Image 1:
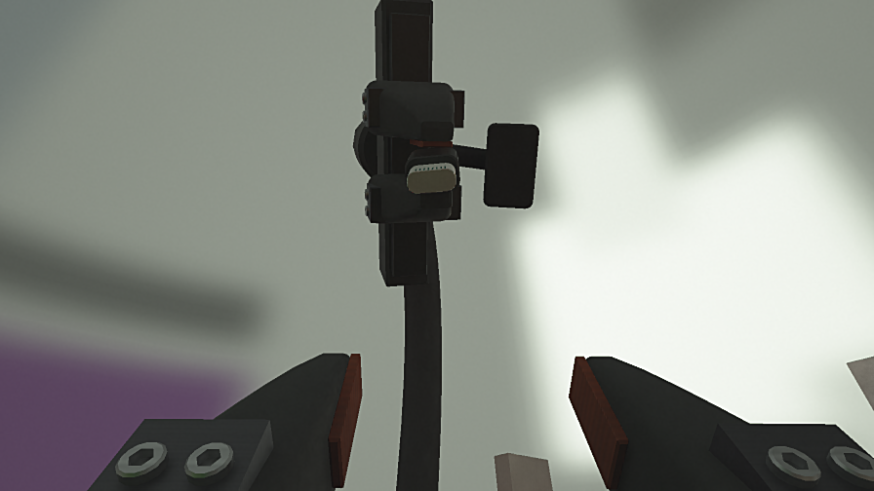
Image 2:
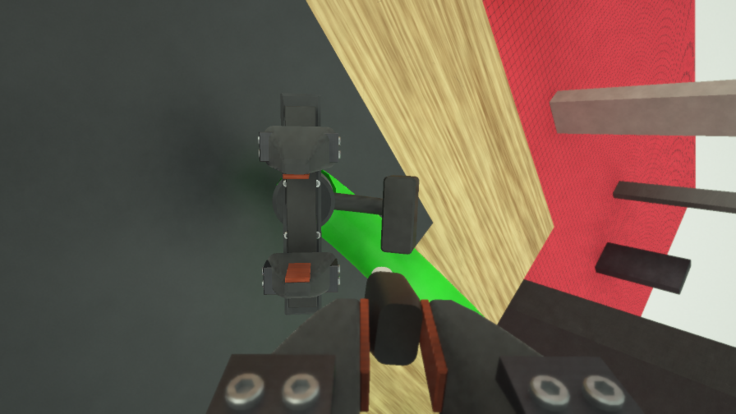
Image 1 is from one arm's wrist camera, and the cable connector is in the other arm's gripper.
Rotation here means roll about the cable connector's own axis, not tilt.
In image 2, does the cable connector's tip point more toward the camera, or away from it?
Away

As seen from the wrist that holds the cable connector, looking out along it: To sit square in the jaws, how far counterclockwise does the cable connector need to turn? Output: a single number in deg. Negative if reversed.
6

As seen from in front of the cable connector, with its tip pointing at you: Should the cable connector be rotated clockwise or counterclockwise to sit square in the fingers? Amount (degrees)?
6° clockwise

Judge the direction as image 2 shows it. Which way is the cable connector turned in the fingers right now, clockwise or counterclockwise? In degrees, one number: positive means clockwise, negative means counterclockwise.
6

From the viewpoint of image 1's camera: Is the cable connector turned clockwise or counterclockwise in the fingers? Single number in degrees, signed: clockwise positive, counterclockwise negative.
-6
